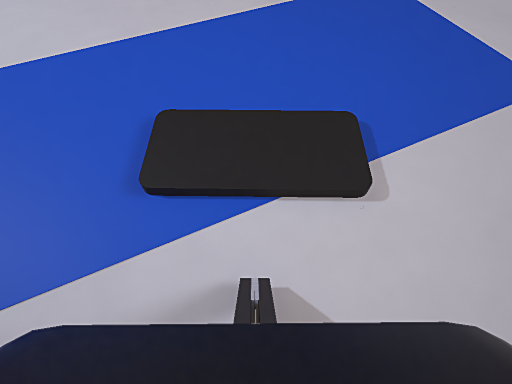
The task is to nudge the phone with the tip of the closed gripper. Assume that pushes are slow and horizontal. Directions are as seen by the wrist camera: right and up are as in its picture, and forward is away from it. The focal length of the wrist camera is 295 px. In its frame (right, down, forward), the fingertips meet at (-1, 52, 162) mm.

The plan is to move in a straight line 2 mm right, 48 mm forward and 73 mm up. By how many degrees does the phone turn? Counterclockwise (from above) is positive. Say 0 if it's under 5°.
0

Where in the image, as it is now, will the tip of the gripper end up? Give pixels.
(258, 162)

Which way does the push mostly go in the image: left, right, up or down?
up

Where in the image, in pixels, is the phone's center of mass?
(255, 150)

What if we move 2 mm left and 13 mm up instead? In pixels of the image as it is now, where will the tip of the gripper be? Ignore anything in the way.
(250, 264)

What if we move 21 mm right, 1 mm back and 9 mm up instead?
(294, 272)
